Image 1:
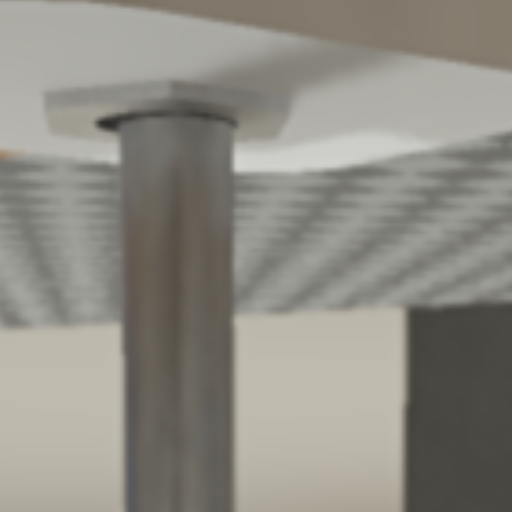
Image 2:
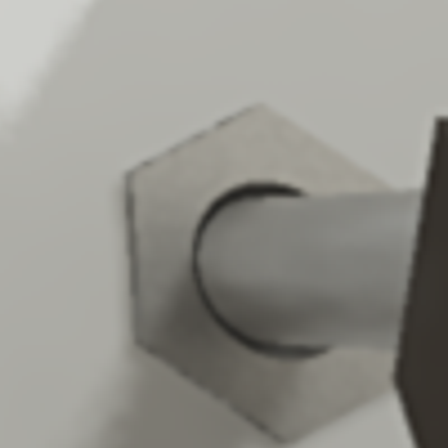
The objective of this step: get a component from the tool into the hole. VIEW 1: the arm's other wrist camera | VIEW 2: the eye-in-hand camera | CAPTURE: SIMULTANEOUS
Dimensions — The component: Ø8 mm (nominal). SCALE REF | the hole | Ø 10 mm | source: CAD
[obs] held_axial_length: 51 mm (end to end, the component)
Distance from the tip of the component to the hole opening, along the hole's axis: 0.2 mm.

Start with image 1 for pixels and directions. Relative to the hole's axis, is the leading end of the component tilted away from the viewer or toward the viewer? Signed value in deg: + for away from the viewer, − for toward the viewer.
0
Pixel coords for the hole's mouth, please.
(166, 125)
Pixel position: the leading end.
(176, 127)
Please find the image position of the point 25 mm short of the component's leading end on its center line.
(179, 489)
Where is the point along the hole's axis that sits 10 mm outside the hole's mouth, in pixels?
(167, 272)
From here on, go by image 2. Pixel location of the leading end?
(266, 270)
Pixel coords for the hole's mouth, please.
(277, 269)
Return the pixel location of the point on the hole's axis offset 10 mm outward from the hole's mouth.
(364, 271)
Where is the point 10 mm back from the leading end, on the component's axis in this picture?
(352, 271)
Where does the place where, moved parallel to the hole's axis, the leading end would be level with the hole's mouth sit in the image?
(264, 270)
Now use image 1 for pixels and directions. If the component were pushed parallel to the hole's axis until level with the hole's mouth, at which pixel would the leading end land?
(176, 124)
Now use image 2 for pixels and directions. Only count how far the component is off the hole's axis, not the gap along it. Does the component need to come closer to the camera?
No.
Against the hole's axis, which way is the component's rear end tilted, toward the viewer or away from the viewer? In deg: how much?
0°
